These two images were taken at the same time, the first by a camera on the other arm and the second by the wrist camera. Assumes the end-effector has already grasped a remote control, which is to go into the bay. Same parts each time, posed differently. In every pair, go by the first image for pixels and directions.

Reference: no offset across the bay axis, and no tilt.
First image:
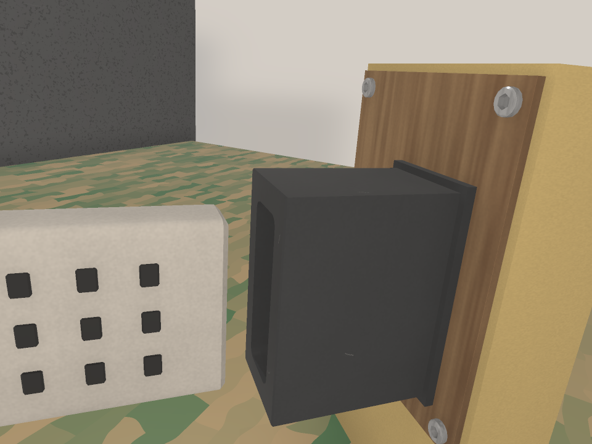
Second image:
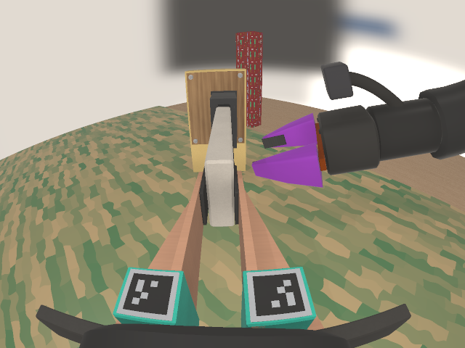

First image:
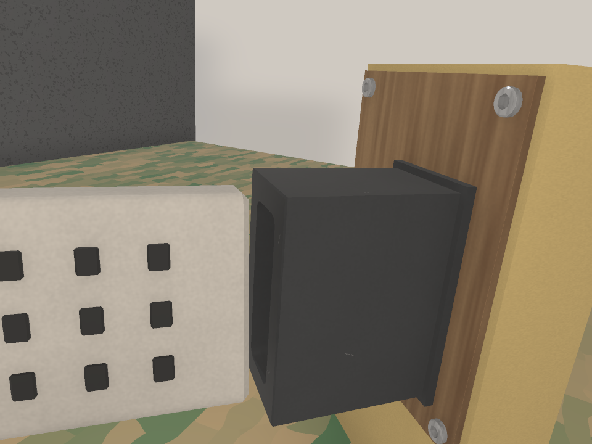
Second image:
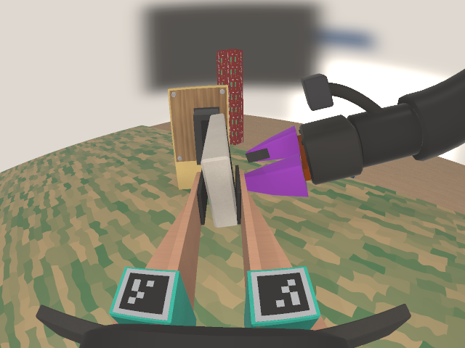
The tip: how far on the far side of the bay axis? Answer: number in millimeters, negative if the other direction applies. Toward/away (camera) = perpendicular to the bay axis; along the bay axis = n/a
-16.2
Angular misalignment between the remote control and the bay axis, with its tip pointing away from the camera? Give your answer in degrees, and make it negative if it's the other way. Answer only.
-3
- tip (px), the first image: x=243, y=292
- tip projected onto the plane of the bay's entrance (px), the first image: x=279, y=288

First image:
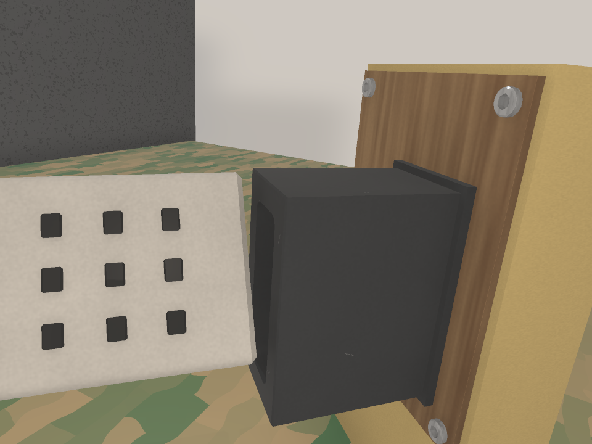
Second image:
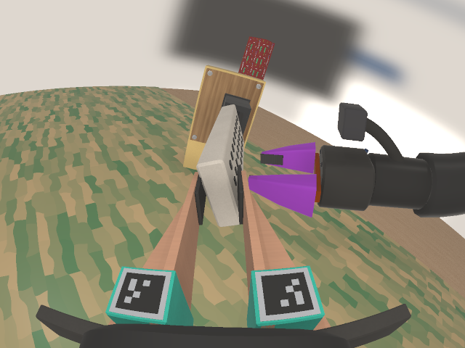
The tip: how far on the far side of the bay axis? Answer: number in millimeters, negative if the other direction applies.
-3.6
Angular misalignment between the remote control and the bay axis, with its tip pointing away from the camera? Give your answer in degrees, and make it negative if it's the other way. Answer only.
-4
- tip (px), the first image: x=245, y=266
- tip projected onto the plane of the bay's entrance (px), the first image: x=262, y=265
